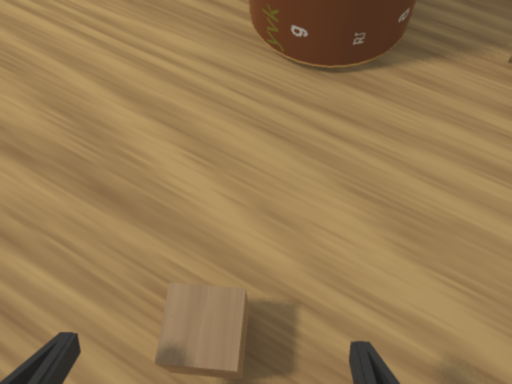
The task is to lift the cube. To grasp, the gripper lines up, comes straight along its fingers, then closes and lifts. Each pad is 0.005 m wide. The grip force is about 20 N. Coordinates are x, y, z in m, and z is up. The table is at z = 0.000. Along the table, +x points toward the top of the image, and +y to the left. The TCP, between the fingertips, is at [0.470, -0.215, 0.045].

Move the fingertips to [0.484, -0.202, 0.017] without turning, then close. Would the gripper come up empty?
No.

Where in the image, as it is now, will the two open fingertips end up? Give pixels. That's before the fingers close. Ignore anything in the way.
[81, 311] and [284, 316]

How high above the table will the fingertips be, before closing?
0.017 m
